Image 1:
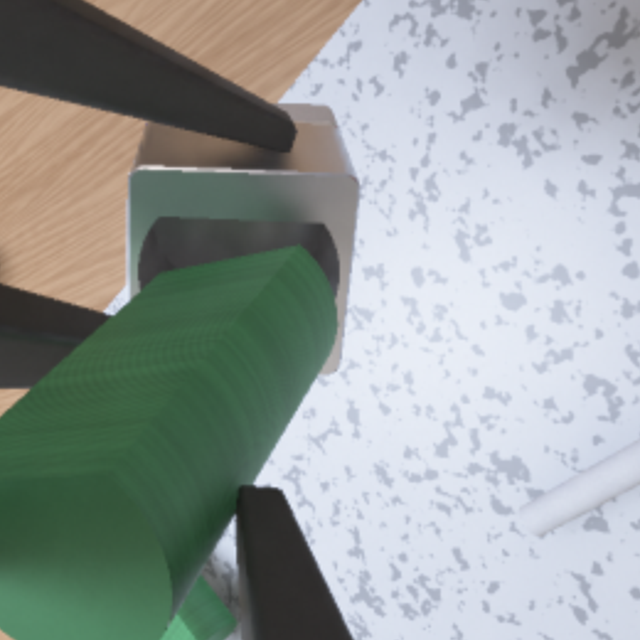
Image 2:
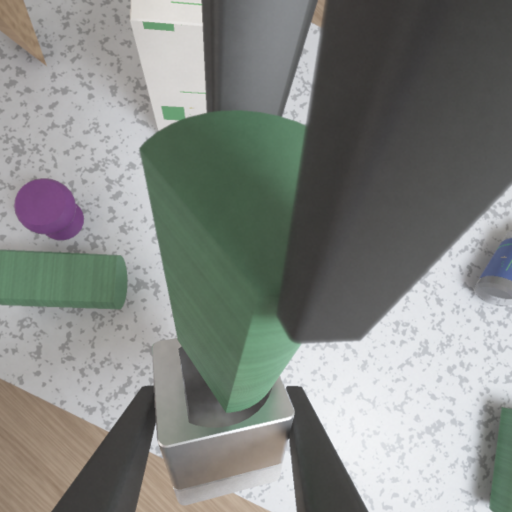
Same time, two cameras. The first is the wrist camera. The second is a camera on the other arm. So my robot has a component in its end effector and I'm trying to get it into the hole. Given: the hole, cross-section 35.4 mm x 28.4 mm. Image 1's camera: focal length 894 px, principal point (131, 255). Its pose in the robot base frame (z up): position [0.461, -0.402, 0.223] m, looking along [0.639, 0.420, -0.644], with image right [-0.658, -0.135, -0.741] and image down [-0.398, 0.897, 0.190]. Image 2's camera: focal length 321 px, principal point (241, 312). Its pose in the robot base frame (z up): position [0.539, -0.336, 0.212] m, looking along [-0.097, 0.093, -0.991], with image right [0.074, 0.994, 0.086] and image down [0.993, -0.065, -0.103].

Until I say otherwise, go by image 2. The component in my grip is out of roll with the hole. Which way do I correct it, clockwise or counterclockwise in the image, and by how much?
Clockwise, by 23°.
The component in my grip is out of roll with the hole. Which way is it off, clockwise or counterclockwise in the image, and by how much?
Counterclockwise, by 23°.
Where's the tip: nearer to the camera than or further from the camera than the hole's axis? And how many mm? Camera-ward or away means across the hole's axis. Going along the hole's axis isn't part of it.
1.8 mm further
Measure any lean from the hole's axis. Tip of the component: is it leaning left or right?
Left.
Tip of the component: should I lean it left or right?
Right.
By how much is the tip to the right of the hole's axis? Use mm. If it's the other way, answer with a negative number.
3.1
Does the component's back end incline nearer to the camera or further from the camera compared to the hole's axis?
Nearer
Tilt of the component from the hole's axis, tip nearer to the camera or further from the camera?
Further
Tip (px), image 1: (243, 308)
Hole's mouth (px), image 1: (237, 276)
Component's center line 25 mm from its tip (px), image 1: (185, 378)
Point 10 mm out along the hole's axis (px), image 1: (237, 302)
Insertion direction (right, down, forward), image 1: [0.11, -0.41, 0.91]
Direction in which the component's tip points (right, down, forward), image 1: [0.45, -0.36, 0.82]
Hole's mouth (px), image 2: (217, 375)
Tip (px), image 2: (226, 358)
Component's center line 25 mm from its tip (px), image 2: (232, 323)
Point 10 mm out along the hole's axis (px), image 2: (215, 354)
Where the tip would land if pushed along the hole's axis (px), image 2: (226, 370)
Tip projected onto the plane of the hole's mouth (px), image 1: (243, 293)
